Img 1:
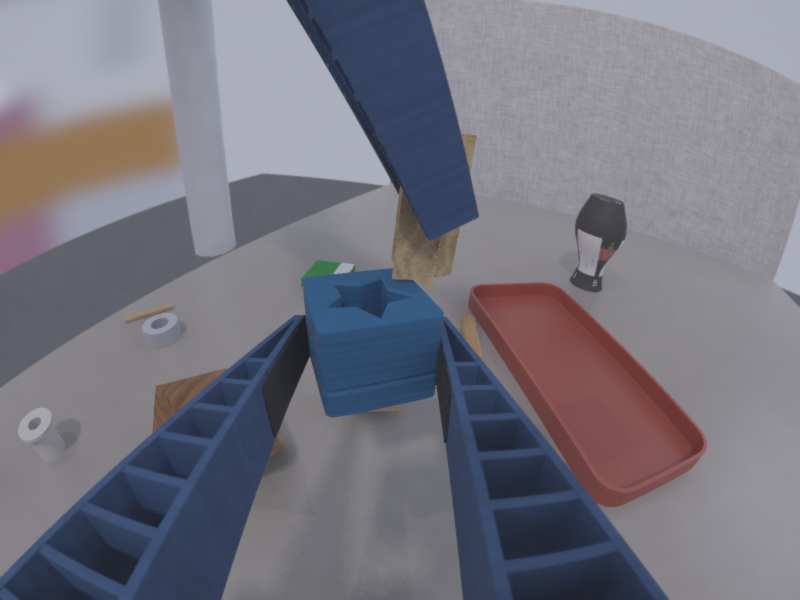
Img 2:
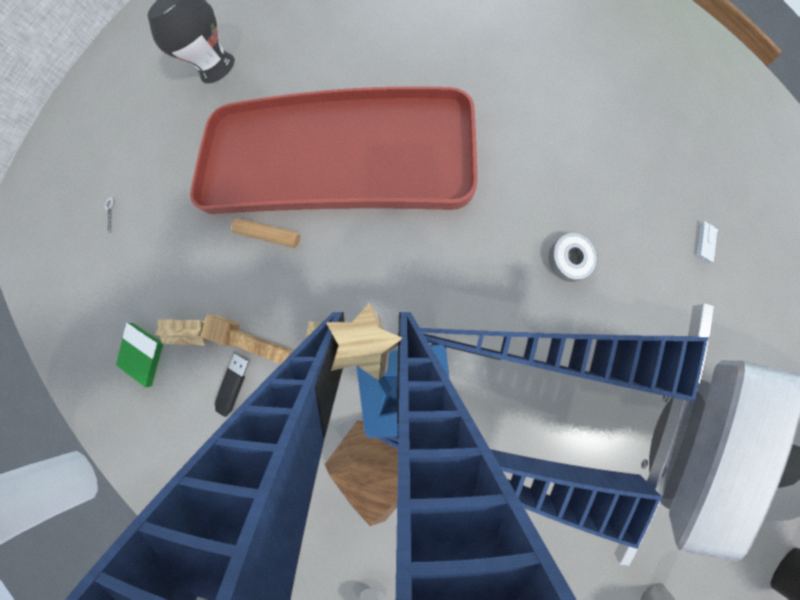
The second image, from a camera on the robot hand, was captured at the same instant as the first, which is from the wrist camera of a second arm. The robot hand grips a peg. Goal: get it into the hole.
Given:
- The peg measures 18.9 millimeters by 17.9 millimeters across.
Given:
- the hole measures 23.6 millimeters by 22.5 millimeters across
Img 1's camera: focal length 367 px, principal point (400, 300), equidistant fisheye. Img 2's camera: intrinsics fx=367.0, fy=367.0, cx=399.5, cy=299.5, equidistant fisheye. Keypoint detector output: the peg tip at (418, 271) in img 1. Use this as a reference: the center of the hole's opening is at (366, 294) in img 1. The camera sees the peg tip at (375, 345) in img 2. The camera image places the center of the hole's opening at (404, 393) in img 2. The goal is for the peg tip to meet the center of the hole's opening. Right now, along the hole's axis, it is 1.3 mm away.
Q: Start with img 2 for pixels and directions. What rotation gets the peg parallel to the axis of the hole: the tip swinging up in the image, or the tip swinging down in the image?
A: Up

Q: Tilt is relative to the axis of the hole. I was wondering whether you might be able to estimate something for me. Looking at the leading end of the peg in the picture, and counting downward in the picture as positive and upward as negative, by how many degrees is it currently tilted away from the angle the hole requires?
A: +3°

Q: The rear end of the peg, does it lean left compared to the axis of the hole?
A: No

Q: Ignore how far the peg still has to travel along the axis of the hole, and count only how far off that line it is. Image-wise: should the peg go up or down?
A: Down
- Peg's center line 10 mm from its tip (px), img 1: (422, 241)
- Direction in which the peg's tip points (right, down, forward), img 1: [-0.12, 0.84, 0.53]
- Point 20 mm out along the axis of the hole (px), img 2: (397, 404)
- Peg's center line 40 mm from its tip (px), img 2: (362, 343)
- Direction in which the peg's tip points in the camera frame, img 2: [0.01, 0.14, 0.99]
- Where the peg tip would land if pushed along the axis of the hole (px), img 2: (375, 345)
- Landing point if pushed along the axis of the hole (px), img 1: (417, 275)

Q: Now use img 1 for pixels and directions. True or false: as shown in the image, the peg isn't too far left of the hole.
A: True

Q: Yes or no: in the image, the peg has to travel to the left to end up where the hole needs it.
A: Yes

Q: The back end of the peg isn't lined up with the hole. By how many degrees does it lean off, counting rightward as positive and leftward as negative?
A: +4°

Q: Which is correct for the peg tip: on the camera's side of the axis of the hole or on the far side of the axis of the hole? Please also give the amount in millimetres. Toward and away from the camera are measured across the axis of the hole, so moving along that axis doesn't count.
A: Far side, 14.0 mm

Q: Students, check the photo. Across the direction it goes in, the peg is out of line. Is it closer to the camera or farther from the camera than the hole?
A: Farther
